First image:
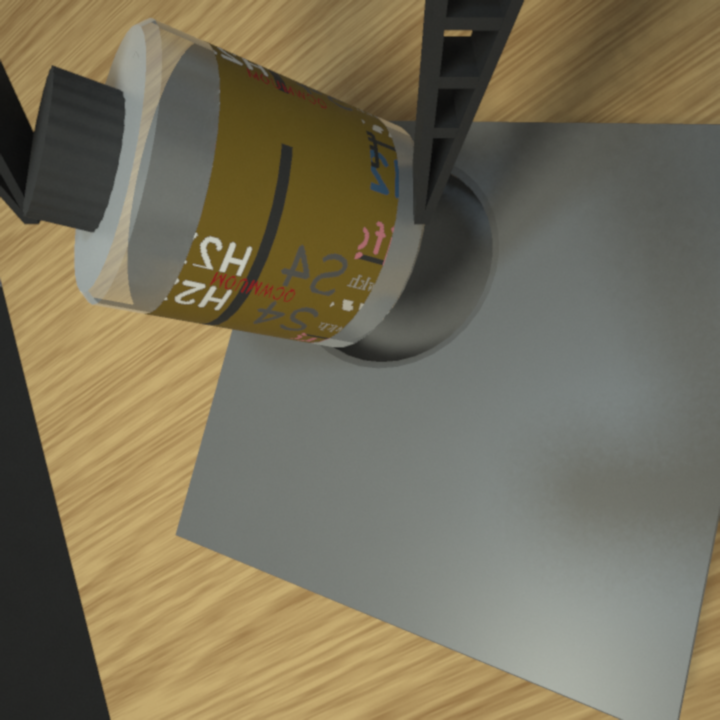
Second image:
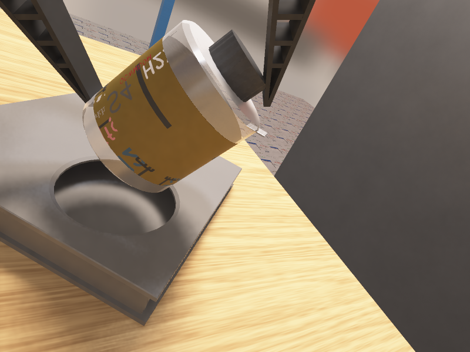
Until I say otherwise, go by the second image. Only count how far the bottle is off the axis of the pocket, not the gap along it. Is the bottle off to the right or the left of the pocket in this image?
The left
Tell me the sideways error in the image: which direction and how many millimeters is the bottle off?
Left, 1.7 mm
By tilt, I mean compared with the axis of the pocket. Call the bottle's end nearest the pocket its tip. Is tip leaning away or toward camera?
away
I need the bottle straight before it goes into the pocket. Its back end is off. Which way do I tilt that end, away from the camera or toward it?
Away from the camera.
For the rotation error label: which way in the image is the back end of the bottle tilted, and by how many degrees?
Right, 30°
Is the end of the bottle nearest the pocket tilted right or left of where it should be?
left
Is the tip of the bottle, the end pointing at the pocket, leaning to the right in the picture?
No
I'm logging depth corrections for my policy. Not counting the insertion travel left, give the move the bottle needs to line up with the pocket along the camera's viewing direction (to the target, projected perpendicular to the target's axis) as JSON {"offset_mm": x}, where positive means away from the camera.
{"offset_mm": -4.4}
